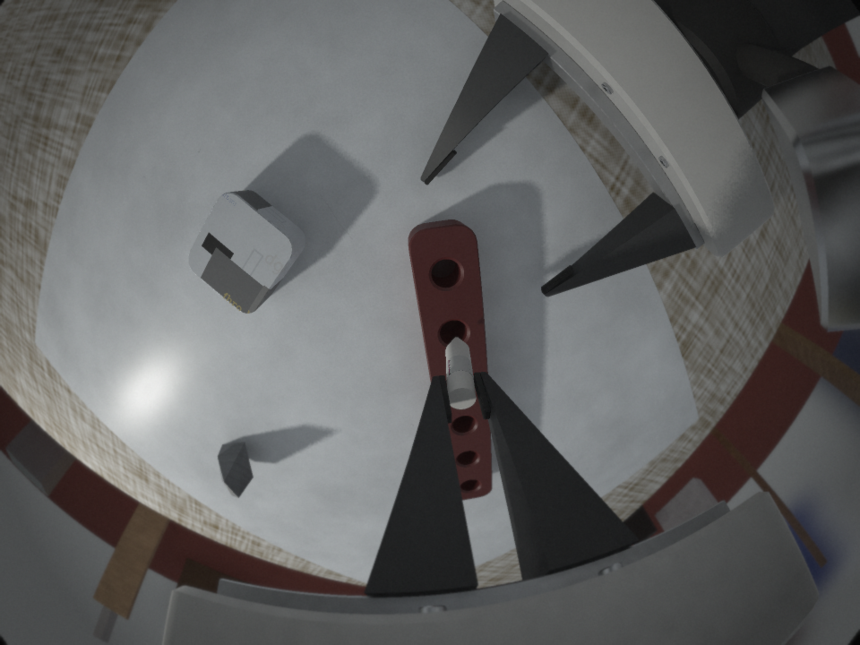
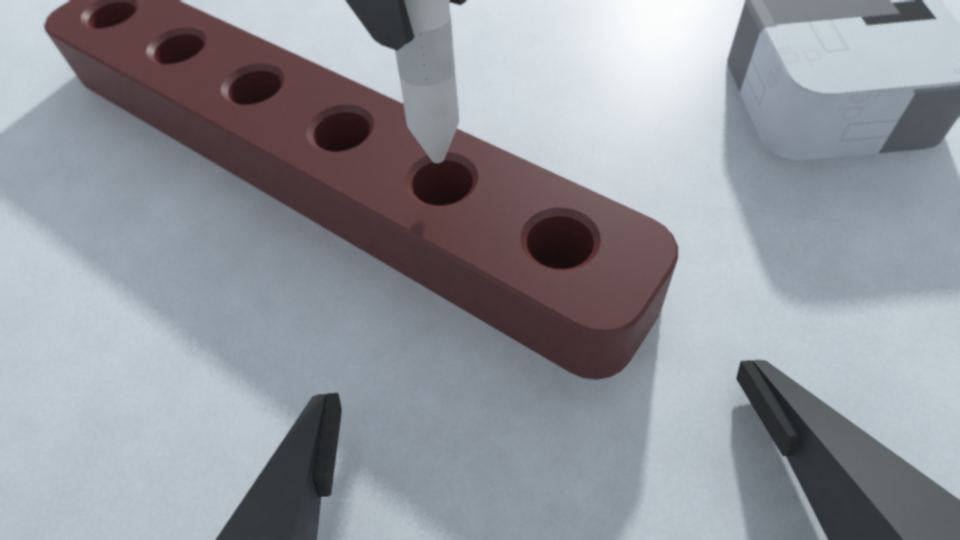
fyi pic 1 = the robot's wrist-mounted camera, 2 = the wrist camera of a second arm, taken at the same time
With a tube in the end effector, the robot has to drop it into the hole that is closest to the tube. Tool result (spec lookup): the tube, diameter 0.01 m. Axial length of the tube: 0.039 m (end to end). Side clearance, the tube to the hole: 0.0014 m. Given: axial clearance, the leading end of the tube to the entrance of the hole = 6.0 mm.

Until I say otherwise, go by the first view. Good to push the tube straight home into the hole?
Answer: Not yet. Swing the tube's back end 7° to the right and 3° toward the viewer, pivoting on its leading end. Then guide it straight in.
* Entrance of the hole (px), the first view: (454, 333)
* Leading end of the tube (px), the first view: (456, 339)
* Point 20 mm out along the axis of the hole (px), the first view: (461, 355)
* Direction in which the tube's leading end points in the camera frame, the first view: [0.03, -0.48, 0.88]
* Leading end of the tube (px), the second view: (437, 158)
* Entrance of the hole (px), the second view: (441, 178)
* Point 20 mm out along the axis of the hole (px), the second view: (429, 103)
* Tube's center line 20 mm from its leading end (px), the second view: (426, 68)
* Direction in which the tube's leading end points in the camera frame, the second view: [0.05, 0.67, 0.74]
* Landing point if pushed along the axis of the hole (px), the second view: (441, 179)
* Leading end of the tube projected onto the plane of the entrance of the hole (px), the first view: (454, 333)
